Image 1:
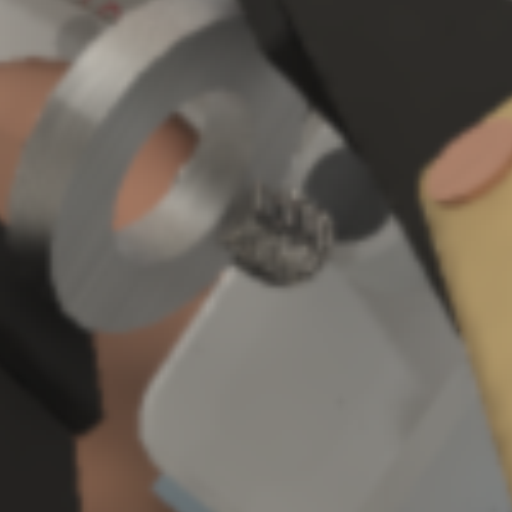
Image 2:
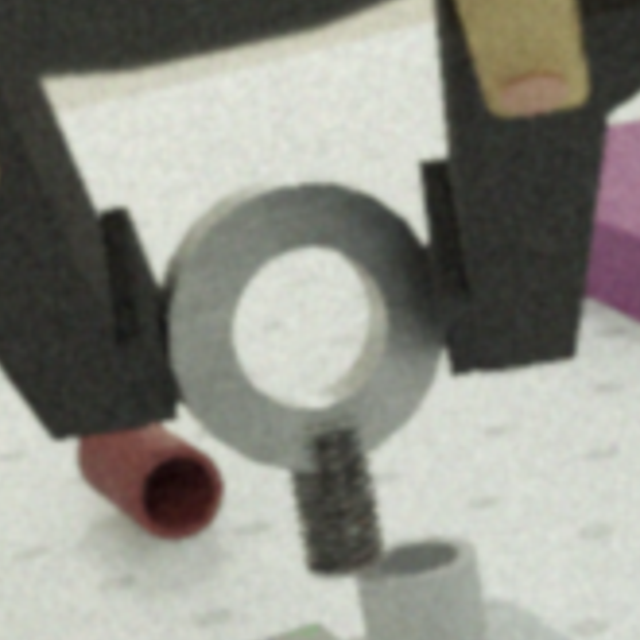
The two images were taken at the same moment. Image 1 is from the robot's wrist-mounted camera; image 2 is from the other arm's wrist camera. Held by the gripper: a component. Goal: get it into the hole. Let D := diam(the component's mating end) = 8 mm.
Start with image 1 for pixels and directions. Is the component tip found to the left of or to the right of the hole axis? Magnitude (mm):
5.1 mm left

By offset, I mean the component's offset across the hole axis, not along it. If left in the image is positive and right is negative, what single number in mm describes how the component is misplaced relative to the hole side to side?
+5.1 mm

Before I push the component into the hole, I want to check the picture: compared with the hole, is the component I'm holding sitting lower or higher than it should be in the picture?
lower

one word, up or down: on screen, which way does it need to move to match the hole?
up

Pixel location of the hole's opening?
[349, 193]

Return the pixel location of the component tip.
[289, 243]

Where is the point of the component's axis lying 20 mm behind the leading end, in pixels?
[180, 175]

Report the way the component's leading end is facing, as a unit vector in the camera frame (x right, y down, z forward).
[0.54, 0.27, 0.80]

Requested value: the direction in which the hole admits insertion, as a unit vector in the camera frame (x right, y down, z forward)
[0.54, 0.27, 0.80]

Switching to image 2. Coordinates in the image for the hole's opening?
[414, 558]

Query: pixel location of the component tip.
[346, 564]

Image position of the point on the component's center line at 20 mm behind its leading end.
[308, 356]

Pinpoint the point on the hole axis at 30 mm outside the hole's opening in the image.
[360, 241]

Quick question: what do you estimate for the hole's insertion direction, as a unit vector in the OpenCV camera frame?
[0.13, 0.91, 0.40]

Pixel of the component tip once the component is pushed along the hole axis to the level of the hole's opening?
[348, 571]

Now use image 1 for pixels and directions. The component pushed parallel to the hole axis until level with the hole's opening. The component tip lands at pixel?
[292, 245]
